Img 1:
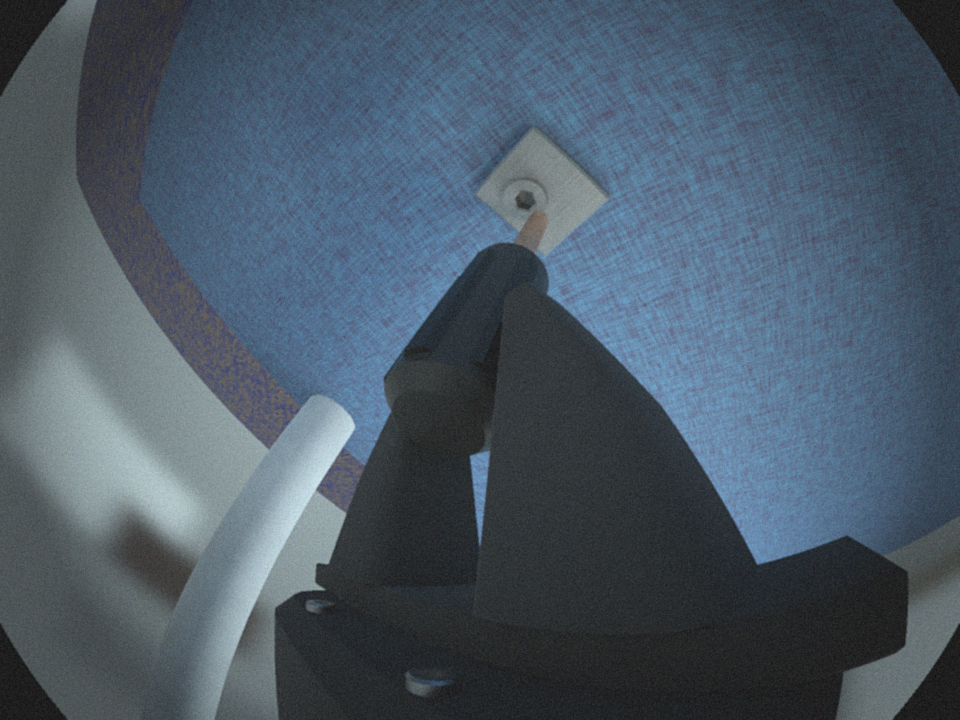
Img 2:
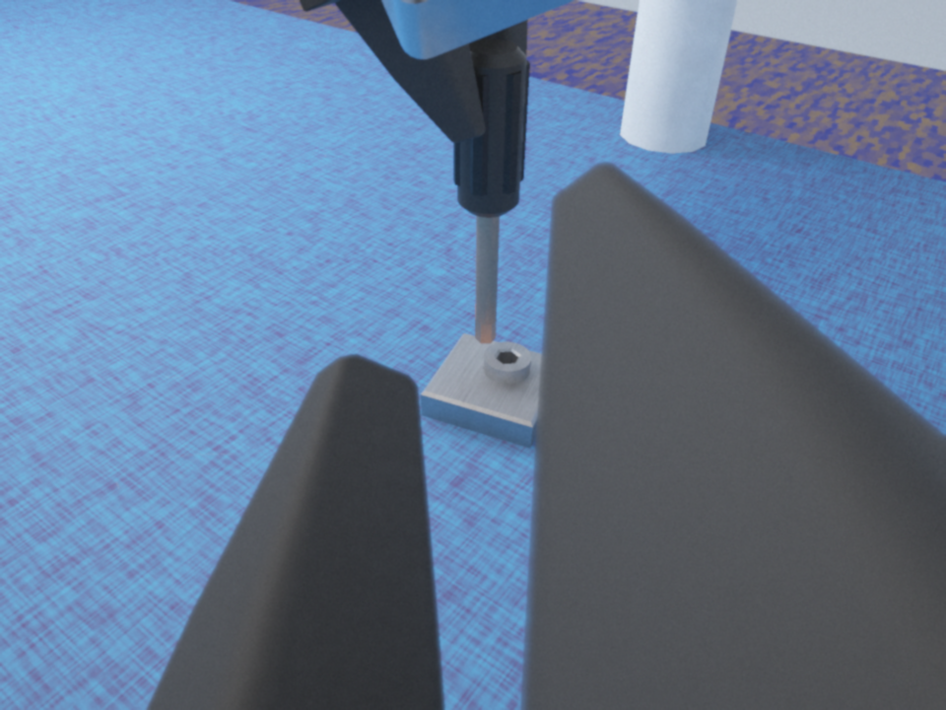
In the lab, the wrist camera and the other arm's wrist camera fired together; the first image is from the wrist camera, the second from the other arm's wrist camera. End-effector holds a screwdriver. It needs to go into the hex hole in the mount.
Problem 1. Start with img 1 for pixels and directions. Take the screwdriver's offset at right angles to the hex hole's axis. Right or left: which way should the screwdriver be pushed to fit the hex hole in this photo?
It should be pushed to the left.

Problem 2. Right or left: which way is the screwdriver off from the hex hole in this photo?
It's off to the right.

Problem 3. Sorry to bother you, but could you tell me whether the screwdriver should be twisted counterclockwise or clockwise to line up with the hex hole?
Counterclockwise

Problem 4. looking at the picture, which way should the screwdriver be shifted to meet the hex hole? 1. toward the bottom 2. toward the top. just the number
2

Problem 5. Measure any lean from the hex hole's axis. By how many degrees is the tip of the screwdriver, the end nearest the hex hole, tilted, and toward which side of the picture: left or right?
2° to the left

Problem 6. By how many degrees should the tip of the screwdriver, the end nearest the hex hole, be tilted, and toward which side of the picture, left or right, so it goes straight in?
2° to the right
